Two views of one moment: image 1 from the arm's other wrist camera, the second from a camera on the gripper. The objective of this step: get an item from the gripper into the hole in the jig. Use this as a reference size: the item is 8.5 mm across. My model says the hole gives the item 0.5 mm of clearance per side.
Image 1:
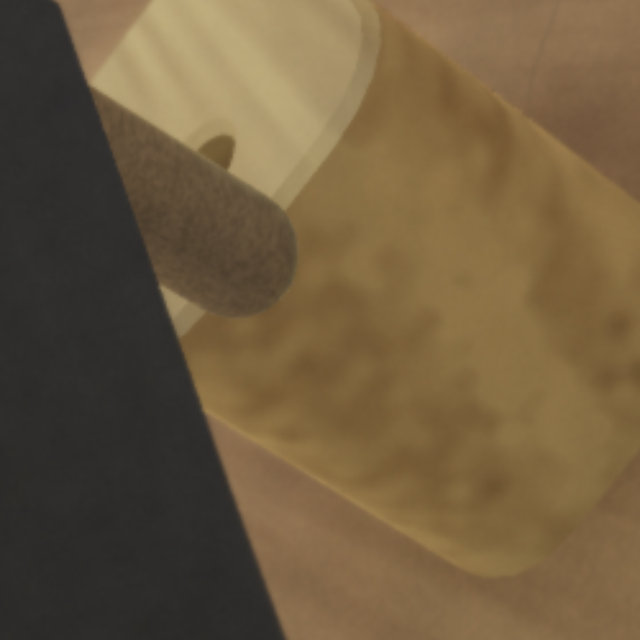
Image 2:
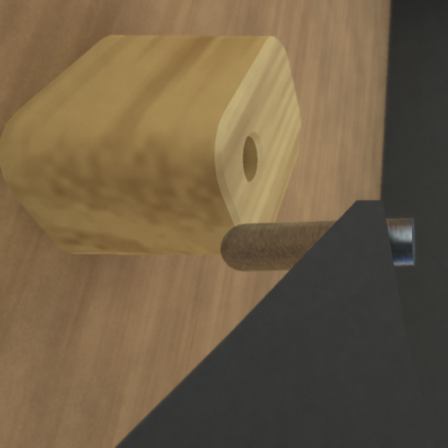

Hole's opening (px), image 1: (190, 177)
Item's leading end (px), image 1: (282, 281)
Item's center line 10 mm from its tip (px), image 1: (162, 208)
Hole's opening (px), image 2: (253, 159)
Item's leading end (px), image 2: (223, 248)
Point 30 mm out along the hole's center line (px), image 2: (398, 160)
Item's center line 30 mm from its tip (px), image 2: (392, 242)
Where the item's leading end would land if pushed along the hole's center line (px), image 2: (222, 248)
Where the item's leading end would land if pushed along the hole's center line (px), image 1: (285, 282)
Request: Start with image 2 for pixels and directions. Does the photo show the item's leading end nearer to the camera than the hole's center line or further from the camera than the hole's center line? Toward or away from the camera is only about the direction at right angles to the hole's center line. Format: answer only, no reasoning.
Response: Nearer
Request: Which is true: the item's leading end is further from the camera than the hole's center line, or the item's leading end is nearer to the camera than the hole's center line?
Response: Nearer
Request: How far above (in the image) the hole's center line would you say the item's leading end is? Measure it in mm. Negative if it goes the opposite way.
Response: -16.9
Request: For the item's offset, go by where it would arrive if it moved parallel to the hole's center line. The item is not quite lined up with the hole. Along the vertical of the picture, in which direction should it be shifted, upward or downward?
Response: Upward
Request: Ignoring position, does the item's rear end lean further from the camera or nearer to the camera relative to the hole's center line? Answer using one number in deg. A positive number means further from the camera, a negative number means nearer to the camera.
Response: -1.0
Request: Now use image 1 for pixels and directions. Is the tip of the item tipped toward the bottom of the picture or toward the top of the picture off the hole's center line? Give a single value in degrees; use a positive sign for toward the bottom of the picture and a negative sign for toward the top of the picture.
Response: -2.0
